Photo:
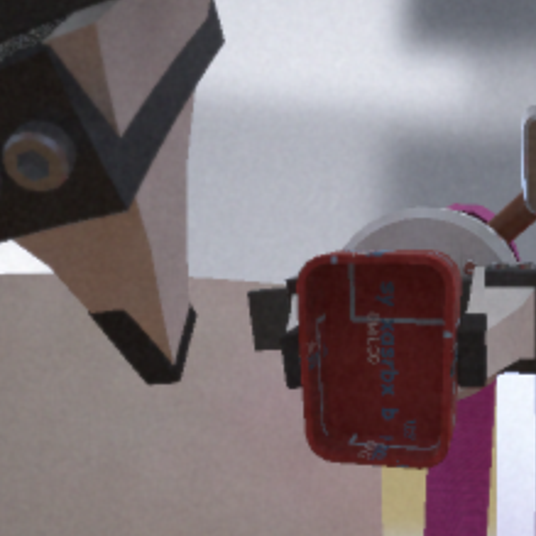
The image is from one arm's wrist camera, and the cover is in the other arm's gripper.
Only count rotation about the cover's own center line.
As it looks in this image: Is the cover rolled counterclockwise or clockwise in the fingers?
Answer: Clockwise

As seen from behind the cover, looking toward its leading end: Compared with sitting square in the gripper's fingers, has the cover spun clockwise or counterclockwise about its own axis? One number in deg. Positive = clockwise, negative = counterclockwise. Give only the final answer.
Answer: -3.4

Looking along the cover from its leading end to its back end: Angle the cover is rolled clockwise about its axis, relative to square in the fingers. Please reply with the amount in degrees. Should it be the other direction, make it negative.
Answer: 3.4

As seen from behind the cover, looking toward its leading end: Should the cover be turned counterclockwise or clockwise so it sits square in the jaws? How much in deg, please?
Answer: Clockwise, 3.4°
